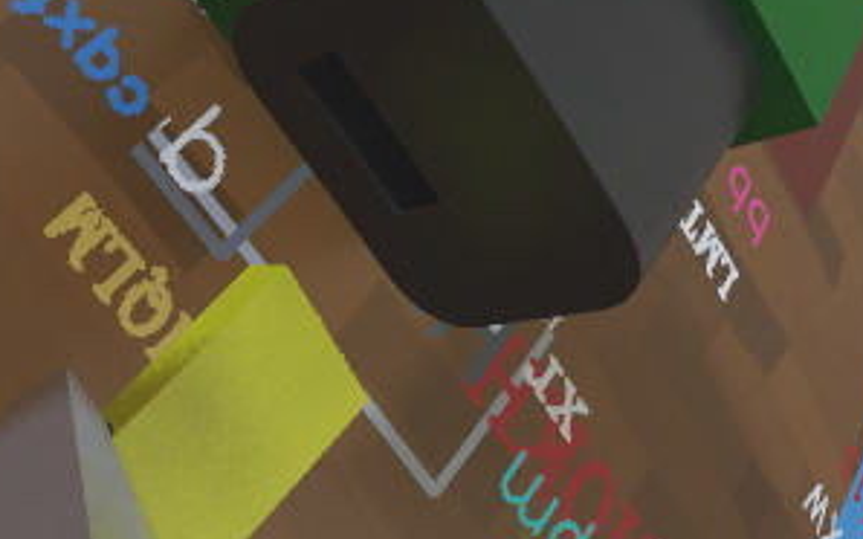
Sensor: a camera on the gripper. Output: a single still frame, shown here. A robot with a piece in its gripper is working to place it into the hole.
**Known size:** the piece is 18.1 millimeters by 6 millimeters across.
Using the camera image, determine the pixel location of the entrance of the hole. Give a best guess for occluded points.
(367, 134)

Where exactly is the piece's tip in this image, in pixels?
(311, 332)

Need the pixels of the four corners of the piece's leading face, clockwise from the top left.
(251, 264), (287, 263), (370, 398), (333, 394)

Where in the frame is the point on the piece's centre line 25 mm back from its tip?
(152, 500)

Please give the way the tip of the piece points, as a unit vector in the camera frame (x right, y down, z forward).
[0.66, -0.64, 0.39]

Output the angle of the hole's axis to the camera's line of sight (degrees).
52°

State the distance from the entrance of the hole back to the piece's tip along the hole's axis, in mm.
13.5 mm

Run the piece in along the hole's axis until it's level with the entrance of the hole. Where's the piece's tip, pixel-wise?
(384, 253)

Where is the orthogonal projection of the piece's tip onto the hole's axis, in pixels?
(286, 214)

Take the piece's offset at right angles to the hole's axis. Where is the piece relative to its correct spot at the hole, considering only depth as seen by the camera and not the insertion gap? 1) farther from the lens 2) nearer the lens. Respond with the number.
1

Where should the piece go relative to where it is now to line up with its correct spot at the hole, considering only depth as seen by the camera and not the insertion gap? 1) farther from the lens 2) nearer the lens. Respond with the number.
2

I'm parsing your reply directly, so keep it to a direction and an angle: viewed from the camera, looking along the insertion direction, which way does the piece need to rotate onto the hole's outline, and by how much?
counterclockwise 9°

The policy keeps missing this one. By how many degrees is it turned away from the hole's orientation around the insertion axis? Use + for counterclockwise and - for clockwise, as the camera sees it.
-9°
